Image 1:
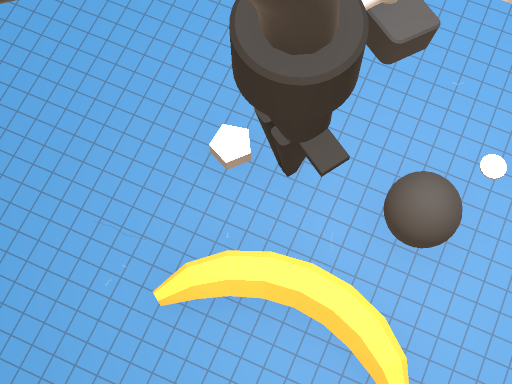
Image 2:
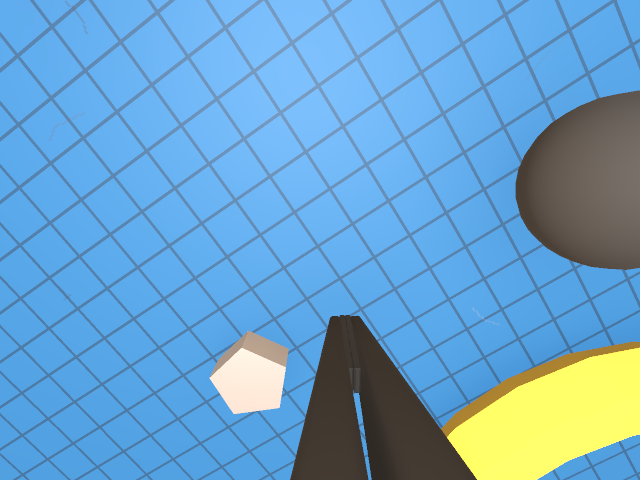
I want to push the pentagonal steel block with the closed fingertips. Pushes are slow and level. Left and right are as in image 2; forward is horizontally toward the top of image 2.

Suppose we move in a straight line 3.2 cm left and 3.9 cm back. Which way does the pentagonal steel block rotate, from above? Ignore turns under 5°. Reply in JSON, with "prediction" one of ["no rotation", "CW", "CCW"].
{"prediction": "CW"}
